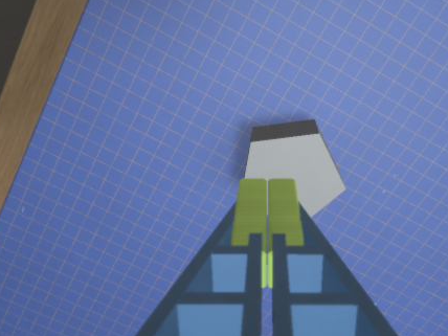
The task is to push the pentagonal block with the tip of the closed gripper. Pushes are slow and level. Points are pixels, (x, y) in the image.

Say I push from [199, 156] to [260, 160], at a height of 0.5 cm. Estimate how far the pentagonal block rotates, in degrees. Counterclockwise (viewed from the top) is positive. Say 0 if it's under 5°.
0
